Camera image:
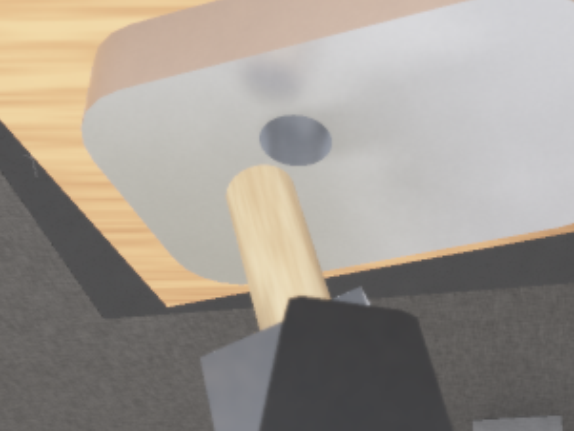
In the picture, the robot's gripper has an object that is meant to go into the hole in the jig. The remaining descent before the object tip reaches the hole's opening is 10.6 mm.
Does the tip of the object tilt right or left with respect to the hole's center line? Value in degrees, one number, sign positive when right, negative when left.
-13.4
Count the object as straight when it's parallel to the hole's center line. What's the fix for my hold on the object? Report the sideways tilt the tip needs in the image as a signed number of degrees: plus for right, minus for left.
13.4°
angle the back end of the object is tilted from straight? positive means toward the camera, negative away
+12.6°
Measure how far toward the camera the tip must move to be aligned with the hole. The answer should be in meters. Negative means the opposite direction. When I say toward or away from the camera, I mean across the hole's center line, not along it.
-0.001
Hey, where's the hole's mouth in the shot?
(295, 141)
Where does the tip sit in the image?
(259, 189)
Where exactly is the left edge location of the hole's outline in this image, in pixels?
(259, 137)
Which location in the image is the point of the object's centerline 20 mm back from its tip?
(285, 280)
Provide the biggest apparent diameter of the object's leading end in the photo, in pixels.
54 px
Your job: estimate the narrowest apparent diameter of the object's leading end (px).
43 px
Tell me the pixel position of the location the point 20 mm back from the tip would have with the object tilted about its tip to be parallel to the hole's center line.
(250, 301)
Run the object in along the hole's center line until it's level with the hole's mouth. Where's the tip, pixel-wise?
(263, 134)
